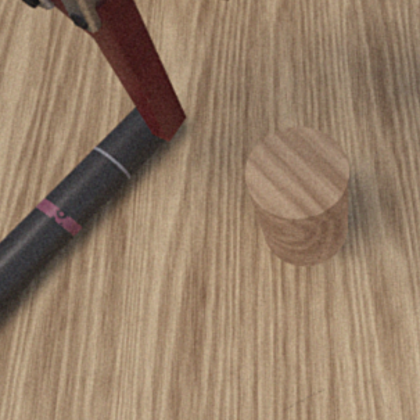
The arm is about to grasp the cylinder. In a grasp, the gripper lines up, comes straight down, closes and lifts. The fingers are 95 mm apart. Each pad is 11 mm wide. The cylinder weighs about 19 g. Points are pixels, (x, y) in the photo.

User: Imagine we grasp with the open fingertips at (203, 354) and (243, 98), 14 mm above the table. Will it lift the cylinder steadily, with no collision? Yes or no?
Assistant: No
